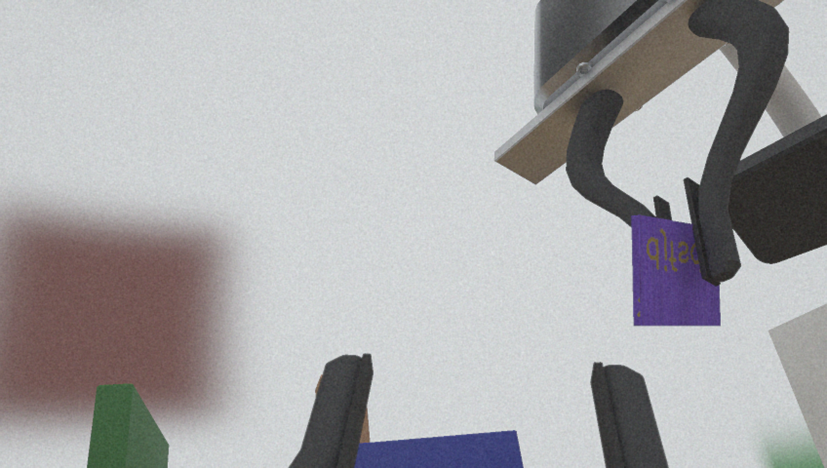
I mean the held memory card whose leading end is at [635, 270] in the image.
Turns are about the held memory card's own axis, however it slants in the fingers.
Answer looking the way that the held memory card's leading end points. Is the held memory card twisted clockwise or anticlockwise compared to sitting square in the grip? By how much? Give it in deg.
22° anticlockwise

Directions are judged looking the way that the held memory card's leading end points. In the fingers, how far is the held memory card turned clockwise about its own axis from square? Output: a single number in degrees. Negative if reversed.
-22
